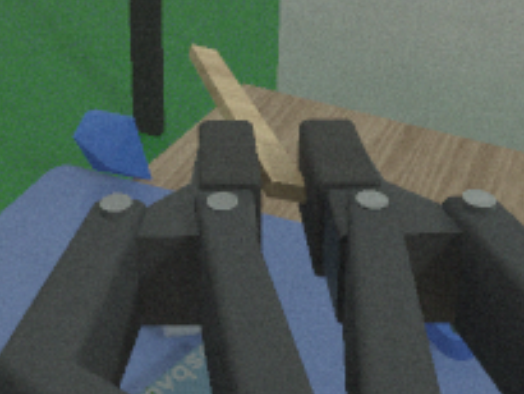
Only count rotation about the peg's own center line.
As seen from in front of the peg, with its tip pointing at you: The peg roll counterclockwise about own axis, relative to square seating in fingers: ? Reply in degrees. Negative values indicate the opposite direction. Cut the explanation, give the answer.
17
